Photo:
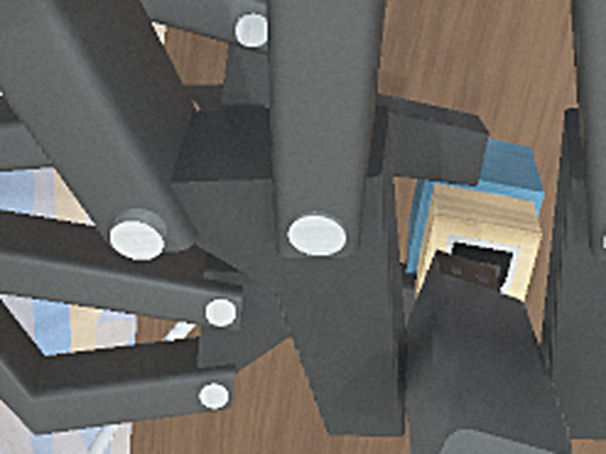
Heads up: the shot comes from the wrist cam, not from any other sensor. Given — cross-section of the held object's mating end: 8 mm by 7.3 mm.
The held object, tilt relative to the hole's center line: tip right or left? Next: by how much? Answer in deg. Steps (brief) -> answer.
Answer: Tip at (455, 282)
30 mm back along its center line: (479, 399)
If it were straight, that would be at (461, 410)
The difference has a component of 18.8 px right
At about 9.81 px/mm, that's 18.8 / 9.81 = 1.9 mm
Its back end leans asin(1.9 / 30) = 4° that way, so its tip points left
Answer: Left, 4°
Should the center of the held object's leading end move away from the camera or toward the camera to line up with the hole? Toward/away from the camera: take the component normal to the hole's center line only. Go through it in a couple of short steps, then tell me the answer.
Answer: Tip at (455, 282), hole at (477, 271)
Gap along the axis ≈ 11.9 mm
Pushed straight in, it lands at (453, 245)
Its miss has a component of 27.7 px toward the camera
Scale that way ≈ 6.41 px/mm
Offset = 27.7 / 6.41 = 4.3 mm
Answer: Away
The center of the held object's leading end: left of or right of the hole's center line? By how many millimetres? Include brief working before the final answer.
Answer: Tip at (455, 282), hole at (477, 271)
Gap along the axis ≈ 11.9 mm
Pushed straight in, it lands at (453, 245)
Its miss has a component of 22.5 px left
Scale that way ≈ 7.1 px/mm
Offset = 22.5 / 7.1 = 3.2 mm
Answer: Left, 3.2 mm
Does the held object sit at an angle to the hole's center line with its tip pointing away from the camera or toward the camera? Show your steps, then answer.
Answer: If it were straight, the held object would be seen about 26° from end-on
It's seen about 24° from end-on
Its back end leans 26 - 24 = 2° toward the camera, so its tip points away from the camera
Answer: Away
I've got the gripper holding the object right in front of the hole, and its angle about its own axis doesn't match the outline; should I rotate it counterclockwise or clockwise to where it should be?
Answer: Rotate it 9° counterclockwise.
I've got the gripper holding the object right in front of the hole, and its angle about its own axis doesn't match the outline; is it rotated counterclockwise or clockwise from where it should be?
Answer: It's rotated 9° clockwise from where it should be.
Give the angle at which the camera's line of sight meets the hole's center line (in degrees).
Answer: 25°
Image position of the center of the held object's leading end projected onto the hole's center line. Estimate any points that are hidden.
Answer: (481, 309)
